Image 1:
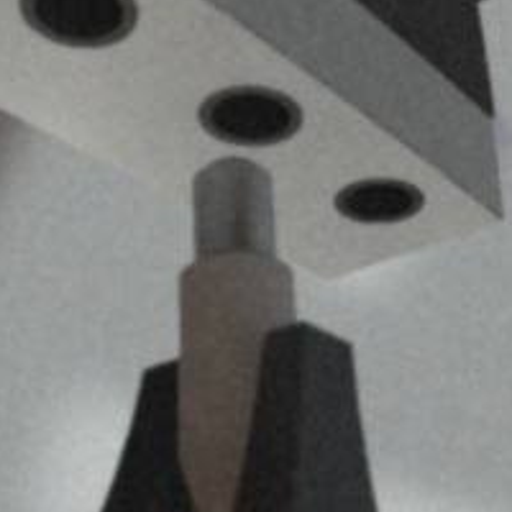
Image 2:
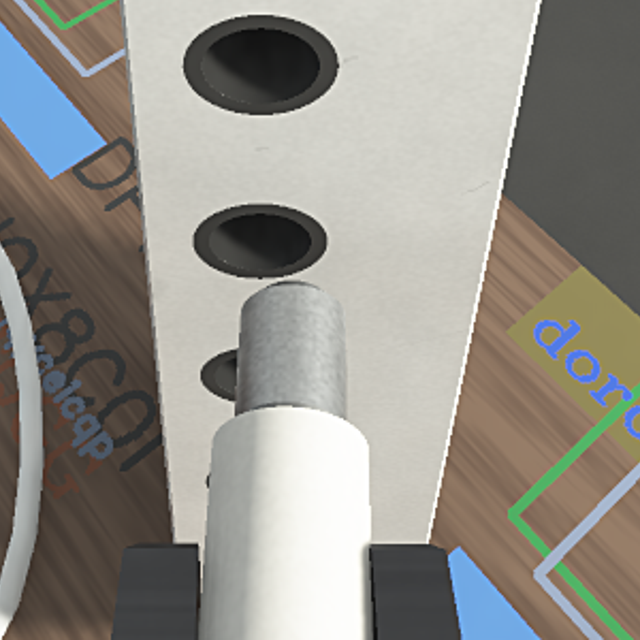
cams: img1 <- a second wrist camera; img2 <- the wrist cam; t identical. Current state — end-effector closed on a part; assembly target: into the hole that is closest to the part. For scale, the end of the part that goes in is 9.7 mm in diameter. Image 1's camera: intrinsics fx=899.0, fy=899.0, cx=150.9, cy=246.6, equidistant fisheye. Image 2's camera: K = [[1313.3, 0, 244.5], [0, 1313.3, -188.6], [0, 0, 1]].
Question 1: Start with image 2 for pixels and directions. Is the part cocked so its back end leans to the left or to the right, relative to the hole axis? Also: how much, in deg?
Left, 3°
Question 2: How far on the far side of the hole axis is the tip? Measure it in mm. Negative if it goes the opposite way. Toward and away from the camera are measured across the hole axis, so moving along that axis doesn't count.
-0.2
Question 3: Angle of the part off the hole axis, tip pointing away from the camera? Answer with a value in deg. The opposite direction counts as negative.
+4
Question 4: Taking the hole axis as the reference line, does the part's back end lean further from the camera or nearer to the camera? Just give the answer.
Nearer
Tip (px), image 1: (231, 171)
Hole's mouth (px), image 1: (250, 117)
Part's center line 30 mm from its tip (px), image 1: (240, 413)
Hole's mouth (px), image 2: (260, 242)
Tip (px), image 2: (293, 302)
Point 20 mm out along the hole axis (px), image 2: (260, 452)
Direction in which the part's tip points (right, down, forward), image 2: [0.05, -0.58, 0.81]
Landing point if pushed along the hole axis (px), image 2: (291, 240)
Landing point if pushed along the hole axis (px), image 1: (234, 127)
